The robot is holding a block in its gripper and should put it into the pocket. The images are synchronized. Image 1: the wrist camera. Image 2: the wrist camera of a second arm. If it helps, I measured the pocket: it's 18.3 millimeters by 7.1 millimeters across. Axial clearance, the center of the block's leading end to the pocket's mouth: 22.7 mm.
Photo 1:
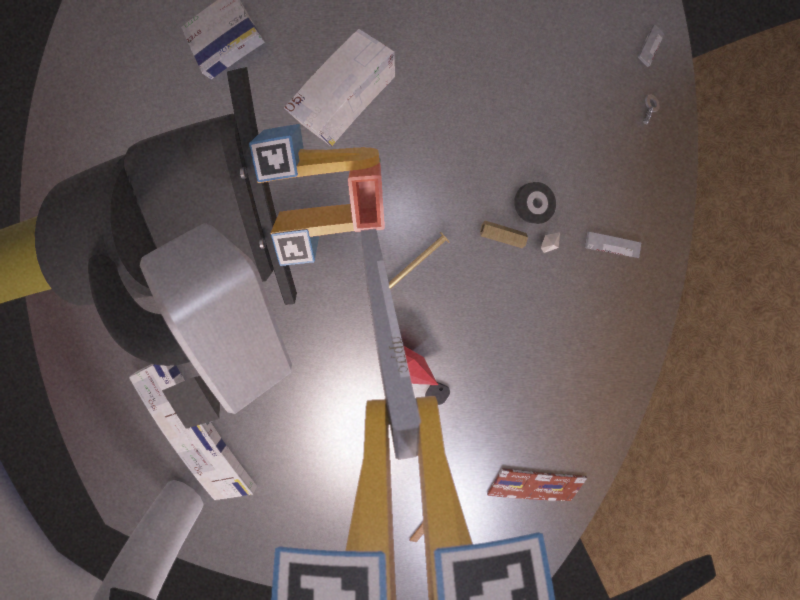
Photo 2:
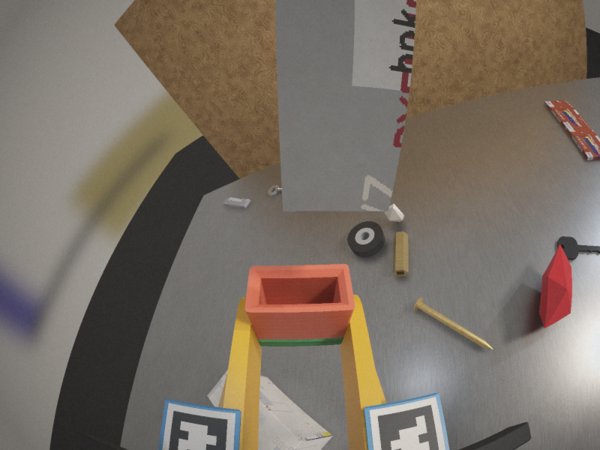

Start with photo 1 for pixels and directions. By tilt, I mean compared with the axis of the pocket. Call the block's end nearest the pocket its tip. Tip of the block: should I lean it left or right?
Right.
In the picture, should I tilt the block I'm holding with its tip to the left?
No
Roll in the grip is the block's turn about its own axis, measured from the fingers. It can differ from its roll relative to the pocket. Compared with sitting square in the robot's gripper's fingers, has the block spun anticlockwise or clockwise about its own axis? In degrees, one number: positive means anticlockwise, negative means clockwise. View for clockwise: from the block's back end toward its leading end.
-1
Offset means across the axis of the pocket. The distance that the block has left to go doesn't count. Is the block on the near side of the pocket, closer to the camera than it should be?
No
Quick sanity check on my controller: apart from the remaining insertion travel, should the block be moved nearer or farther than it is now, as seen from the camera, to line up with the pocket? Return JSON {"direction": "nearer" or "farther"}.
{"direction": "nearer"}
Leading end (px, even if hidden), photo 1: (369, 248)
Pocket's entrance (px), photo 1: (367, 204)
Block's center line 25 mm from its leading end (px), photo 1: (378, 296)
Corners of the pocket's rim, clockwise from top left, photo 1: (355, 183), (374, 182), (377, 224), (360, 225)
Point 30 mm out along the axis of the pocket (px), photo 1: (365, 245)
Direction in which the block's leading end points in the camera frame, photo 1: [-0.17, -0.66, 0.73]
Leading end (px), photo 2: (334, 205)
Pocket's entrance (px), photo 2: (299, 287)
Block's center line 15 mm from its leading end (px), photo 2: (341, 112)
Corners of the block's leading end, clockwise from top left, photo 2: (288, 199), (376, 199), (382, 212), (288, 212)
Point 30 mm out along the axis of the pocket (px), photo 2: (297, 169)
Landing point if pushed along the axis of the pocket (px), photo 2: (325, 283)
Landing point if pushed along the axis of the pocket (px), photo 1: (370, 217)
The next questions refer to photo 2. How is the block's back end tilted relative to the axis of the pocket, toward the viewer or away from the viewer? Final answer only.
Away
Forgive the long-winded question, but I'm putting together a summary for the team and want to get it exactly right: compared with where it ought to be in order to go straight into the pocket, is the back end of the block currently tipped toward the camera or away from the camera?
Away
